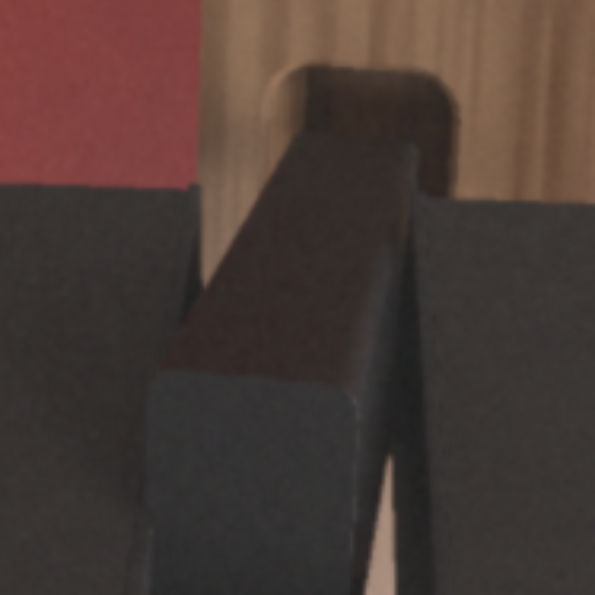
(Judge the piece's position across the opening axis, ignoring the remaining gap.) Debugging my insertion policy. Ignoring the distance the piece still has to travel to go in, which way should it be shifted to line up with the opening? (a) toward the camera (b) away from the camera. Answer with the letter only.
a
